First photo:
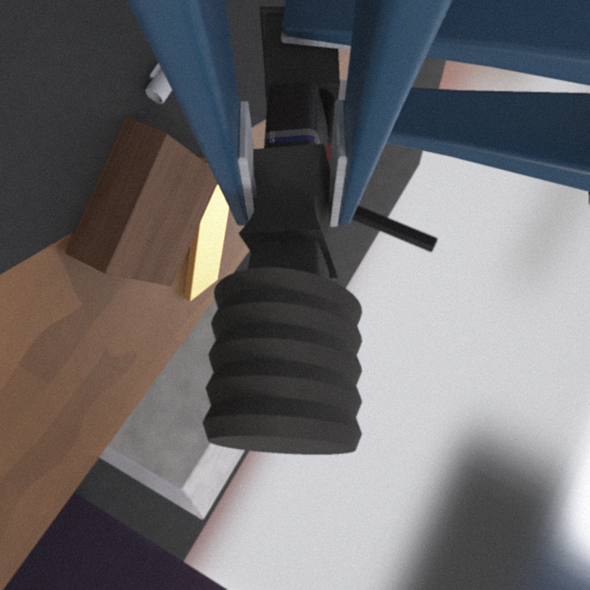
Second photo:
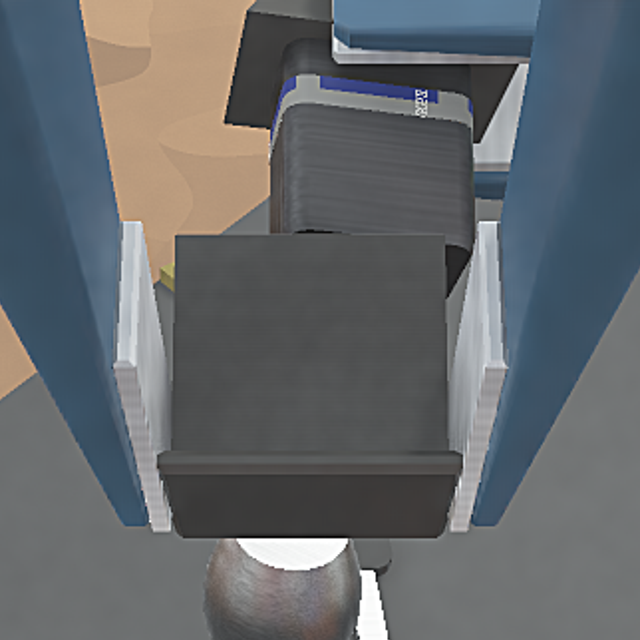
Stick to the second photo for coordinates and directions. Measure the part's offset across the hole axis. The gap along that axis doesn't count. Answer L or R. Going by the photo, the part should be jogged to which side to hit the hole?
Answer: L

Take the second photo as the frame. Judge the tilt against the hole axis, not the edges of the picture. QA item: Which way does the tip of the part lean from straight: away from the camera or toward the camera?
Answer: The tip leans 3° toward the camera.

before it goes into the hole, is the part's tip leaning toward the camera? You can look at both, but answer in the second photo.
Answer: yes

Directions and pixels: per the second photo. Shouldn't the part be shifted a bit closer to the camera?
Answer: Yes

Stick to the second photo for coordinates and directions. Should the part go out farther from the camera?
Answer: No

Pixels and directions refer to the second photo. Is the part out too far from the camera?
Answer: Yes
